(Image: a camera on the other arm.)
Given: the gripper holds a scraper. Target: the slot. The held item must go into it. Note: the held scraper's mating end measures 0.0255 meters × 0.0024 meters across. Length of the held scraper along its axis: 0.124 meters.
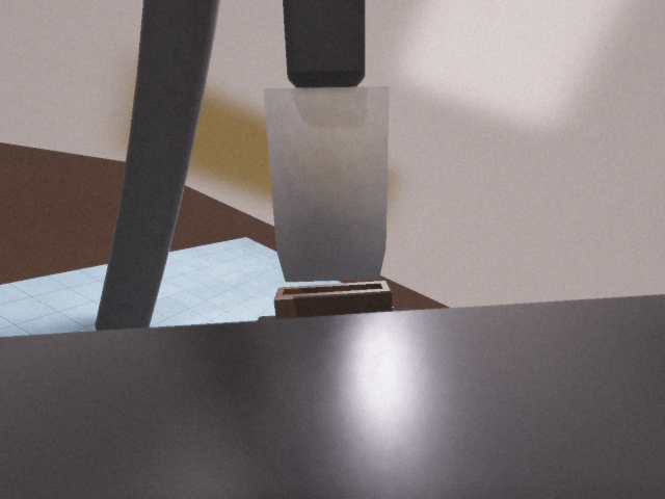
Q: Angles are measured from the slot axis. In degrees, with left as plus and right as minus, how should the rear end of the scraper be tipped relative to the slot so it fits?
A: +2°
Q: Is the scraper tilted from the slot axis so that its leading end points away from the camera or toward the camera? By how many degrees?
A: toward, 1 deg
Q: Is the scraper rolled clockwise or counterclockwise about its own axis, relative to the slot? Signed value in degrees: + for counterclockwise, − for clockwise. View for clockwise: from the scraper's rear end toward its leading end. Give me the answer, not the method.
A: -1
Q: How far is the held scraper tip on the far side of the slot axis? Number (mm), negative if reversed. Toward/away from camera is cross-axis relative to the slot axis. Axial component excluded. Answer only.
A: -8.3
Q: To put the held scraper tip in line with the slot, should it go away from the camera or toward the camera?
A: away
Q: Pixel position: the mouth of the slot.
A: (332, 288)
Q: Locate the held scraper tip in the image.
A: (332, 280)
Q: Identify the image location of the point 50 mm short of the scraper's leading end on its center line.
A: (325, 43)
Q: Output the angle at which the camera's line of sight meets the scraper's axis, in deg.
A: 69 deg
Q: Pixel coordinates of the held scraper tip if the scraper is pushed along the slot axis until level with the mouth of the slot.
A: (333, 301)
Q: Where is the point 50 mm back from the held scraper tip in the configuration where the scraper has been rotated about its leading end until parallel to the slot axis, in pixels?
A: (318, 42)
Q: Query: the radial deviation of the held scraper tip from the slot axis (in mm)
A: 8.3 mm
